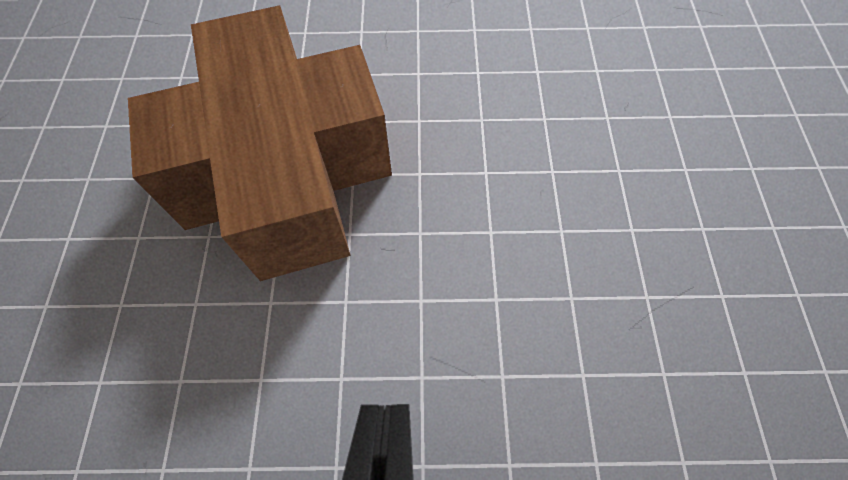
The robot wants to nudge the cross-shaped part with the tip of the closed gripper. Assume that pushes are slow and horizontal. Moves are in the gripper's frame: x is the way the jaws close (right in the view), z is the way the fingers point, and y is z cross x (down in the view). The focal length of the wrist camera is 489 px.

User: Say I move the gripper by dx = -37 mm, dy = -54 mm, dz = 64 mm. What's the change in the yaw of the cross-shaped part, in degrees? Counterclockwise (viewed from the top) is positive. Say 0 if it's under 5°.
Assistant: 0
